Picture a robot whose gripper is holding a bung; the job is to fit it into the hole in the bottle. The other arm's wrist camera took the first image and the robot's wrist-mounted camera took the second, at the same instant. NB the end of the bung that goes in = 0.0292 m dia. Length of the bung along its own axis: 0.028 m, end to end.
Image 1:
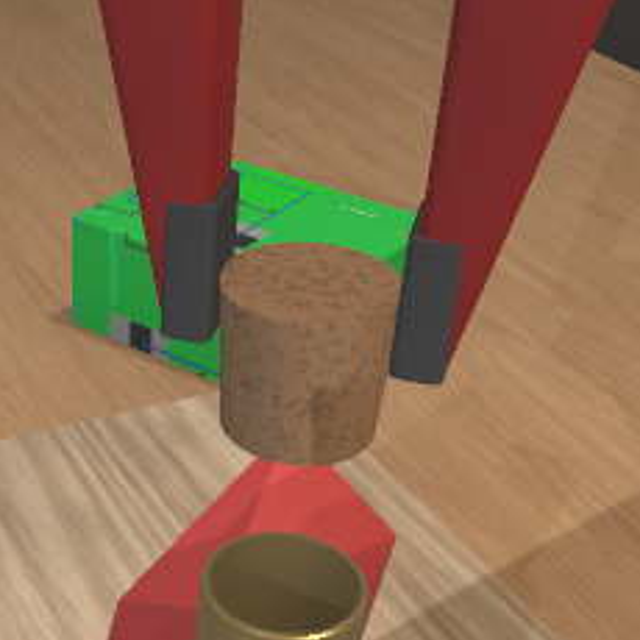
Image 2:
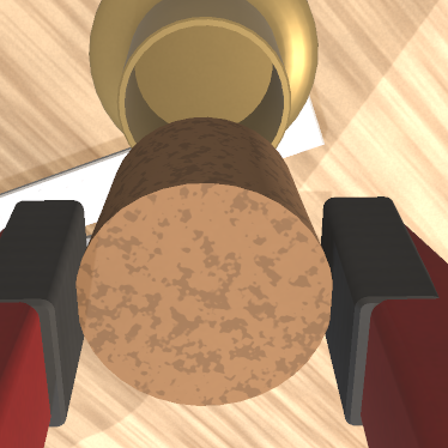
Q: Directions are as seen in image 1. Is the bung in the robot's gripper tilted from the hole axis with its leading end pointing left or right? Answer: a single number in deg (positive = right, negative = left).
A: 0
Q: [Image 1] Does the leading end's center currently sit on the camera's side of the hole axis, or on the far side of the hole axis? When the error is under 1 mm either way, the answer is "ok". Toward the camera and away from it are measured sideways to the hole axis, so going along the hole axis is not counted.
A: Camera's side
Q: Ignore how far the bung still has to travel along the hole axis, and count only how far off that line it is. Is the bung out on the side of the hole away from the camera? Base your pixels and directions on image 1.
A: No
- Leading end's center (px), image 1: (296, 421)
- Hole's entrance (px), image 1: (284, 581)
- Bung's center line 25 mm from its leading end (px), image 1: (310, 298)
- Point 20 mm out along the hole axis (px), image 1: (293, 499)
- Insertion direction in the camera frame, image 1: [0.00, 0.84, 0.55]
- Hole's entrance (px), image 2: (204, 106)
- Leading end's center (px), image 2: (203, 206)
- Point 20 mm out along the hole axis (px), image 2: (204, 142)
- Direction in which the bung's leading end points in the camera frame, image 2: [0.02, -0.48, 0.88]
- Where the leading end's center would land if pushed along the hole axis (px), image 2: (202, 121)
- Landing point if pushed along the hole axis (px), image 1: (279, 590)
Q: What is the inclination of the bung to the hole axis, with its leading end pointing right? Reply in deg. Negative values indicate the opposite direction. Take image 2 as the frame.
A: 0
